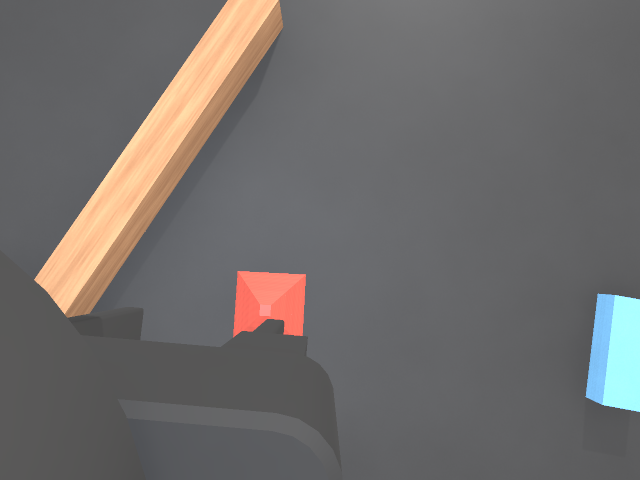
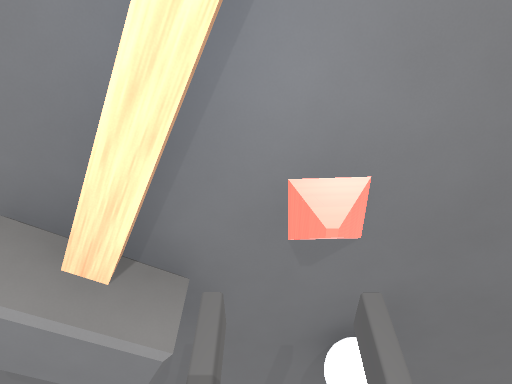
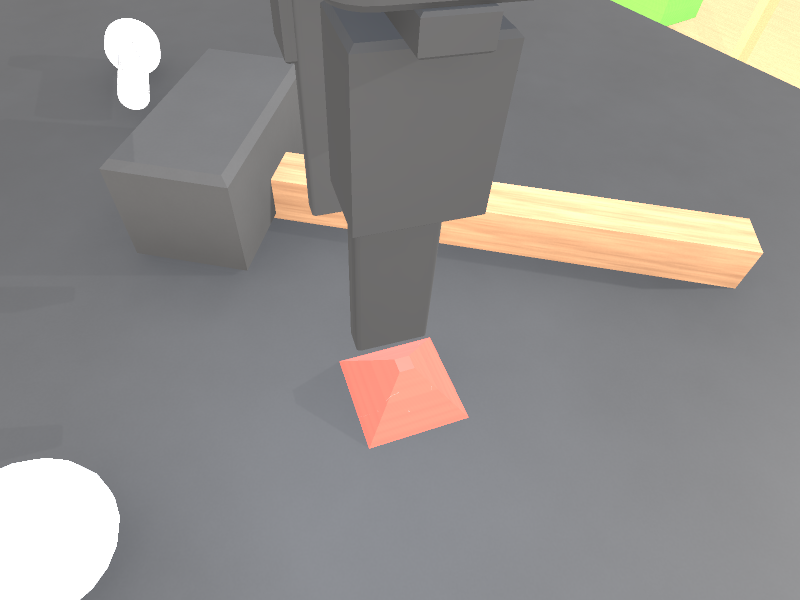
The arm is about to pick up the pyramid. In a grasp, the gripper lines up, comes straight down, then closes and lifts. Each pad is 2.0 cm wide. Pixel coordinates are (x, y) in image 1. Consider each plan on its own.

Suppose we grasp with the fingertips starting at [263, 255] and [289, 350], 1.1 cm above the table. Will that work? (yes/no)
no

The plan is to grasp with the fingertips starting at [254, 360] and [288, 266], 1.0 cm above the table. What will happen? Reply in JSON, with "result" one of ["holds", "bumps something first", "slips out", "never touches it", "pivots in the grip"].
{"result": "slips out"}
